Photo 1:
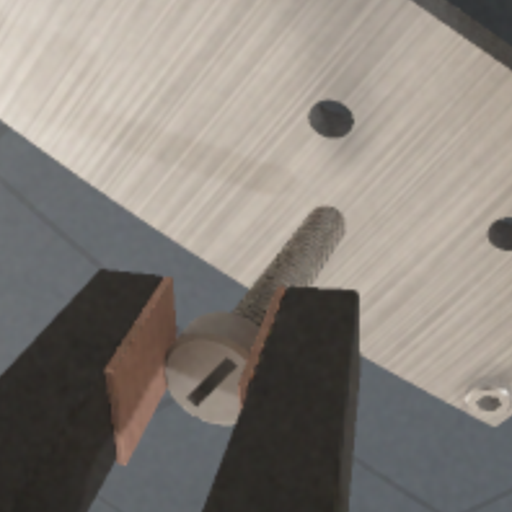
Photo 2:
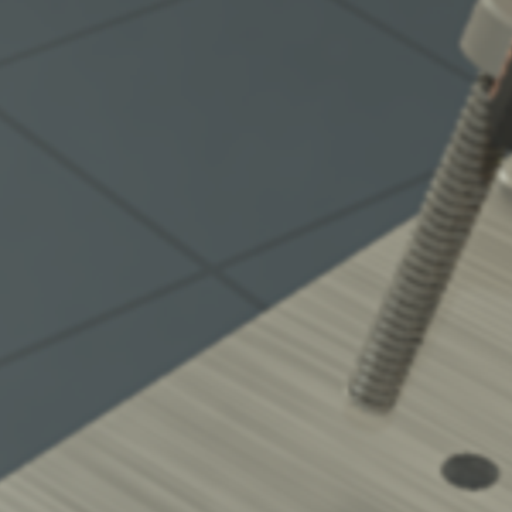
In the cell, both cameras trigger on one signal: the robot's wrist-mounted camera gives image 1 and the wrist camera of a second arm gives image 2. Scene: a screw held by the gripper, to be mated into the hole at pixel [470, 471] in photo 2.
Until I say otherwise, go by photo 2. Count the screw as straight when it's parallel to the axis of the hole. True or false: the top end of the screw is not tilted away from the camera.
False

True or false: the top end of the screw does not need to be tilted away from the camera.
True
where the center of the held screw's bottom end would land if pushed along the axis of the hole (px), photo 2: (362, 466)

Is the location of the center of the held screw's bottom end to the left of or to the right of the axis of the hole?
left

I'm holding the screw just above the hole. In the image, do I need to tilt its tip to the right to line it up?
Yes

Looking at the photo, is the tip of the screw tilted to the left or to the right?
To the left.
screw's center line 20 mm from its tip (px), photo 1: (278, 291)
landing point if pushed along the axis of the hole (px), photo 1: (337, 186)
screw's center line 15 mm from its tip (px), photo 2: (427, 264)
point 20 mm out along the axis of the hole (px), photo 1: (301, 219)
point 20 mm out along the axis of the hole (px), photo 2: (492, 295)
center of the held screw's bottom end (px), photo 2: (368, 400)
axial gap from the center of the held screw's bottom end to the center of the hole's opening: 7.8 mm
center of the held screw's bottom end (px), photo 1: (327, 223)
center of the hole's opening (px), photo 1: (331, 119)

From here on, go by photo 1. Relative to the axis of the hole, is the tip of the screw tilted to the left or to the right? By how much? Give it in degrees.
9.3 deg right

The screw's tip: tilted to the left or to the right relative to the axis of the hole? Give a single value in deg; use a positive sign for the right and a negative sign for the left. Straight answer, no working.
9.3
